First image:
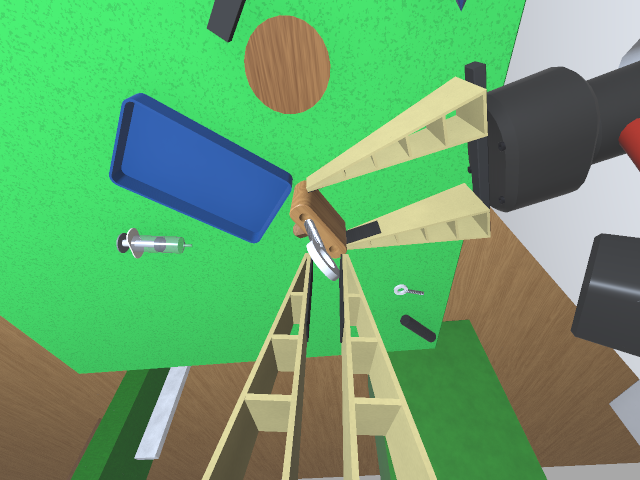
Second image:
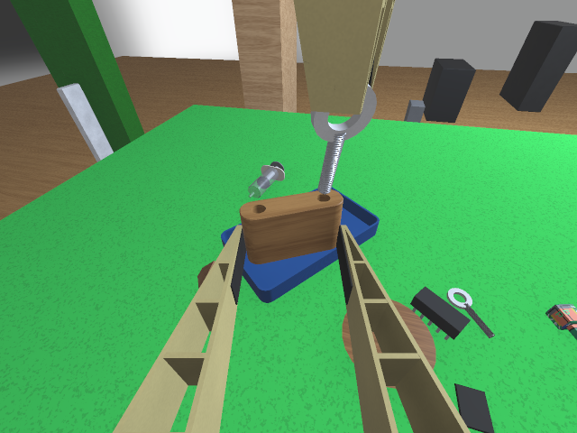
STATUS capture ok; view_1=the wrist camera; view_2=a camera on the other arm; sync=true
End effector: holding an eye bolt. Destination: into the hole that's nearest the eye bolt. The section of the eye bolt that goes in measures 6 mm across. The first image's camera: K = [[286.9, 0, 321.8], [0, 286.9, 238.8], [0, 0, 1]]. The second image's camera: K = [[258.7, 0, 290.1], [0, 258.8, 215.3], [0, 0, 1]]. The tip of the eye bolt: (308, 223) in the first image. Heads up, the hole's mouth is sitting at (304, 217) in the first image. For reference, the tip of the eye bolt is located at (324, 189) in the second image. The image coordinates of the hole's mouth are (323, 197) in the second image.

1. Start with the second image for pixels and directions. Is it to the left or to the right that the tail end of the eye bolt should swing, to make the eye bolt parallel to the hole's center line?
left
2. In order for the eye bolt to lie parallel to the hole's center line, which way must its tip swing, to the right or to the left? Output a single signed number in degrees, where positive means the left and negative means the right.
-7
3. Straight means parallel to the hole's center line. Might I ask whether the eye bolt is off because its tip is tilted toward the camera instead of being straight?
No
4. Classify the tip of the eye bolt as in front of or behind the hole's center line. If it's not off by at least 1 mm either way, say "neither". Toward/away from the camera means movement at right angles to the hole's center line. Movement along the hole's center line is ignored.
in front
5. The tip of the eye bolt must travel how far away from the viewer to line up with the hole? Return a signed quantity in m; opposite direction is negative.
0.0032
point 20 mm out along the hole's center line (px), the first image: (301, 239)
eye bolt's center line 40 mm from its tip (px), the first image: (324, 262)
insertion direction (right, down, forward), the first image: [0.03, -0.65, 0.76]
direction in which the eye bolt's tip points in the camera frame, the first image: [-0.22, -0.49, 0.84]
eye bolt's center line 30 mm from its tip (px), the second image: (337, 133)
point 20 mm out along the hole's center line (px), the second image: (325, 158)
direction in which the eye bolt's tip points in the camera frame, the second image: [-0.05, 0.57, 0.82]
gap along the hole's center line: 0.0066 m
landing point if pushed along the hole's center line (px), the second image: (323, 201)
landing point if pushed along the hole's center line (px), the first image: (309, 216)
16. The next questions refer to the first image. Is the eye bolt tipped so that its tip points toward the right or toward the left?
Its tip points toward the left.
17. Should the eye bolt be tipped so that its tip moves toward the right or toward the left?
Its tip should move toward the right.
